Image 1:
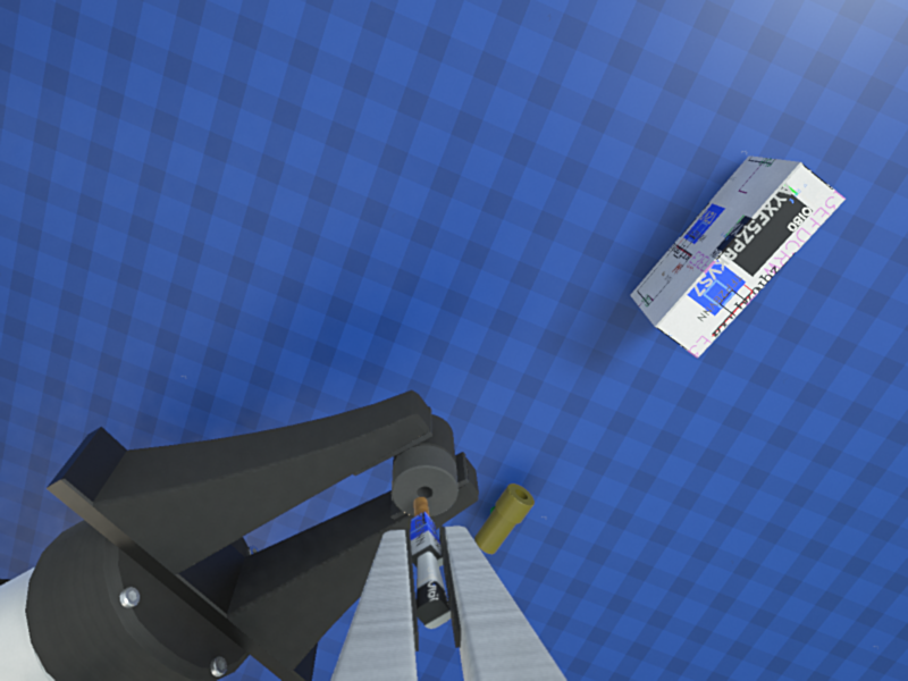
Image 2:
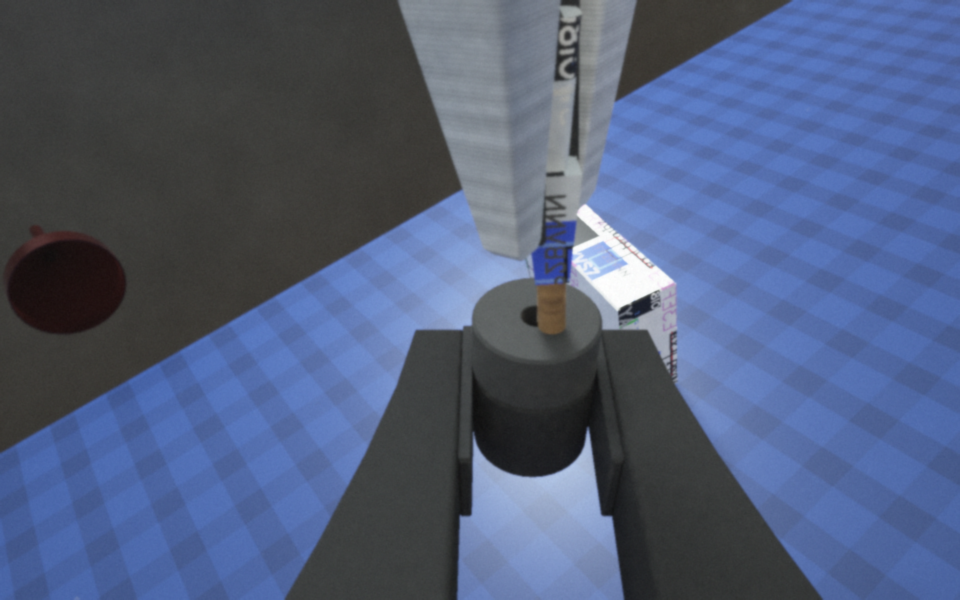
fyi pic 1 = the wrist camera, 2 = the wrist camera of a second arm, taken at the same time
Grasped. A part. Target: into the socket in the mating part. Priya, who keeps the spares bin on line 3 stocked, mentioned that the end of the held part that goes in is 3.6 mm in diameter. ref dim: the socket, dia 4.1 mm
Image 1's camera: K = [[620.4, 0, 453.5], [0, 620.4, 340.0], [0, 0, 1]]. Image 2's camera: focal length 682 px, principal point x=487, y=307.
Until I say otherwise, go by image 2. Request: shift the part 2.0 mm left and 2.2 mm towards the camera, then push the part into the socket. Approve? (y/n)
No. That move goes the wrong way. Swing the part's tail end 5 degrees right and 6 degrees towards the camera, pivoting on its tip. Move the part 2.0 mm left and 2.2 mm away from the camera. Then slide it straight in.
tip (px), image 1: x=420, y=502
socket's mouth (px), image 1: x=424, y=493
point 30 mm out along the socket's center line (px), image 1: x=426, y=590
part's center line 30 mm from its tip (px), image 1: x=430, y=588
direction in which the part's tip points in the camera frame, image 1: [-0.12, -0.36, 0.93]
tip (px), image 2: x=552, y=326
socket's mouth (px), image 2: x=536, y=315
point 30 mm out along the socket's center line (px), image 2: x=550, y=92
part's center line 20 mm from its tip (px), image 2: x=549, y=178
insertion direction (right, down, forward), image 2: [0.00, 0.76, 0.65]
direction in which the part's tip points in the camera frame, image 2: [0.07, 0.83, 0.55]
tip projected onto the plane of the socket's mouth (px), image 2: x=551, y=328
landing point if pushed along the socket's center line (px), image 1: x=420, y=501
